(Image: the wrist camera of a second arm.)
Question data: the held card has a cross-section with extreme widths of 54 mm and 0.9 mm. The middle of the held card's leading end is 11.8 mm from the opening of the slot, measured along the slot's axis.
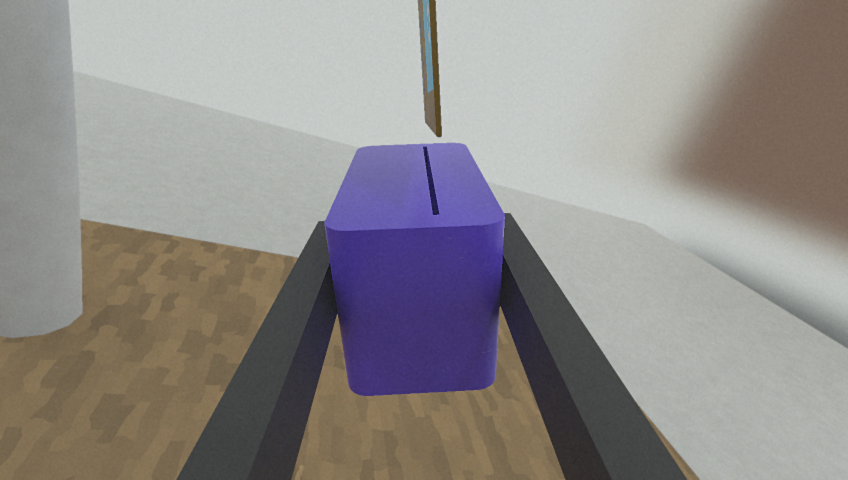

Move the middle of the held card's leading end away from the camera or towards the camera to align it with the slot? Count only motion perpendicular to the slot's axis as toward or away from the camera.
away
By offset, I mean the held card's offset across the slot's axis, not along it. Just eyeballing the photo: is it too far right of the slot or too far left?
It's too far right.
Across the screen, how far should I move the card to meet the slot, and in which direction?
0.7 mm to the left
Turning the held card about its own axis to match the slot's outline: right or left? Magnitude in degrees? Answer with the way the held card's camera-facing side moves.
0.0 deg
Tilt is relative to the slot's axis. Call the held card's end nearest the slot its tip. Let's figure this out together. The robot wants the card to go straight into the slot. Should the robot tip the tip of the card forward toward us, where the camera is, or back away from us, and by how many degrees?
Back away from us, 7.6 degrees.
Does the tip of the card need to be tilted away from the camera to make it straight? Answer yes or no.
yes
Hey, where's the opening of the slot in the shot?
(429, 172)
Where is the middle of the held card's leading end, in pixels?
(431, 128)
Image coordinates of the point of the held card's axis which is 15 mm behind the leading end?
(426, 50)
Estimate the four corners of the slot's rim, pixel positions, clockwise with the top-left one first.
(423, 147), (427, 147), (439, 212), (432, 212)
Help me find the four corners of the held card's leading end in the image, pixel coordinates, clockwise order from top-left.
(425, 123), (428, 123), (441, 136), (435, 136)
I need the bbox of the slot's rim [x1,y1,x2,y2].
[423, 147, 439, 212]
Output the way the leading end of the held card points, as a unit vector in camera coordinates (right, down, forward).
[0.06, 0.95, 0.32]
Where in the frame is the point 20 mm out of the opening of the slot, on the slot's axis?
(426, 83)
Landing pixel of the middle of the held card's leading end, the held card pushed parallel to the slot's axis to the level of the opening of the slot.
(432, 182)
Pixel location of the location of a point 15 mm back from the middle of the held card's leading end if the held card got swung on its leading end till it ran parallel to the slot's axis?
(429, 49)
